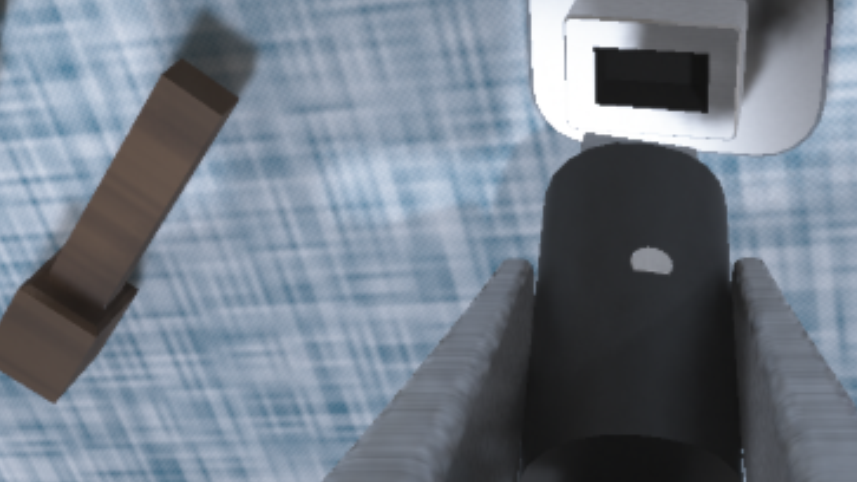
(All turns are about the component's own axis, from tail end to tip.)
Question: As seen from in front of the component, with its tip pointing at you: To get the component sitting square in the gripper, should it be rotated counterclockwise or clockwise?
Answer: Clockwise
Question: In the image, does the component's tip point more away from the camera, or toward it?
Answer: Away
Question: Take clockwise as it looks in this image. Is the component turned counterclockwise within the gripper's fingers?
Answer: No
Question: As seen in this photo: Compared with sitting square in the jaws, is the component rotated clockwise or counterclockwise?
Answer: Clockwise
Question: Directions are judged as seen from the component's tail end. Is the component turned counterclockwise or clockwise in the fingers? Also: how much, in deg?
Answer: Clockwise, 12 deg
